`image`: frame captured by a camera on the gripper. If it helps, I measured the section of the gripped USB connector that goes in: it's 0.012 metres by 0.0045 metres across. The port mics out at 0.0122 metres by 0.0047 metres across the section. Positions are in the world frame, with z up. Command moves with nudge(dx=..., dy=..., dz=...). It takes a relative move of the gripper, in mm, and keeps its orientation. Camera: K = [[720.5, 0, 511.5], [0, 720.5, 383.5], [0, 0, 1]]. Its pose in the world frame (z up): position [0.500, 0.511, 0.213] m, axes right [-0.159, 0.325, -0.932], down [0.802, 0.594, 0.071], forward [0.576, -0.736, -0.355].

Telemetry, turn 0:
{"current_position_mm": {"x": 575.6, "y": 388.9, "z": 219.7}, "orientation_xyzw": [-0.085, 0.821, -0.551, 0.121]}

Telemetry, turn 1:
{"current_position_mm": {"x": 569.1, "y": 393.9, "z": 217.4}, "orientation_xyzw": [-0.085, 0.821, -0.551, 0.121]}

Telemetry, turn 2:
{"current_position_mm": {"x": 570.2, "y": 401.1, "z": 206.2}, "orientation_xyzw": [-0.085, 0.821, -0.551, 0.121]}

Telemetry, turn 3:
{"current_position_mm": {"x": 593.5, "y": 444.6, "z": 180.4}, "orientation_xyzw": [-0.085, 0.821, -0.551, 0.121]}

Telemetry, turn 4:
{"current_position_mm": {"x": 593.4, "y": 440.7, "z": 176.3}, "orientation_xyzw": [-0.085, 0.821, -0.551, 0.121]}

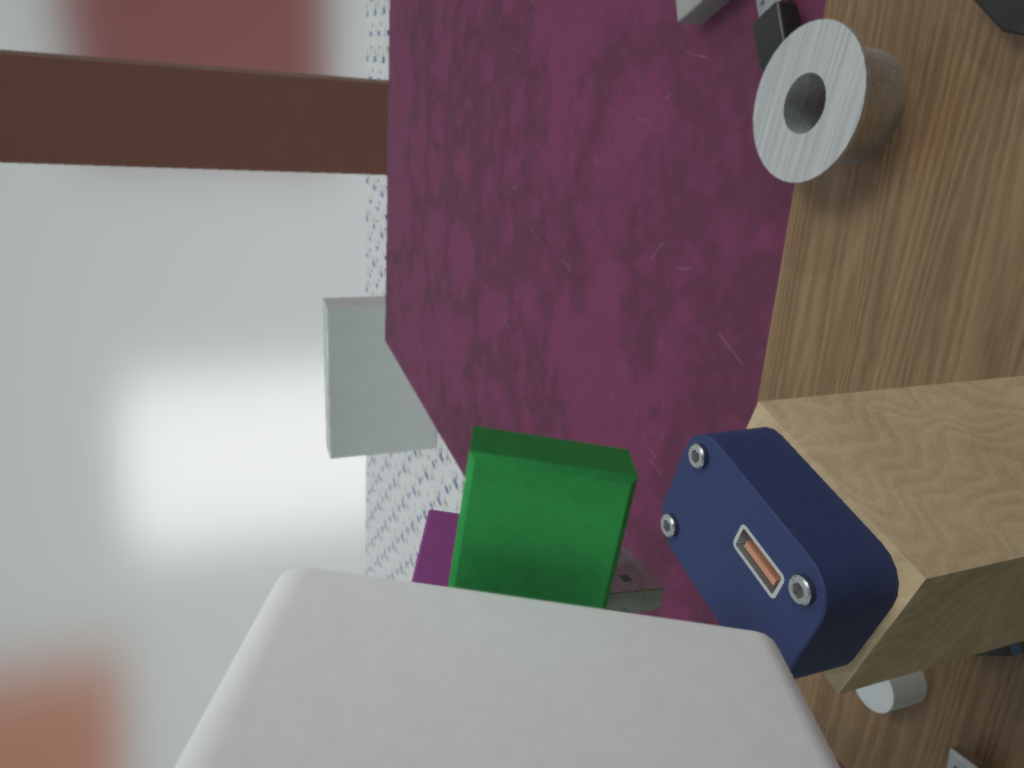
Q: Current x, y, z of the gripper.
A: {"x": 593.4, "y": 440.7, "z": 176.3}
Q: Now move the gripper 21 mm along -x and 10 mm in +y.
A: nudge(dx=-21.0, dy=10.0, dz=0.0)
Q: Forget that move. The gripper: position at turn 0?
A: {"x": 575.6, "y": 388.9, "z": 219.7}
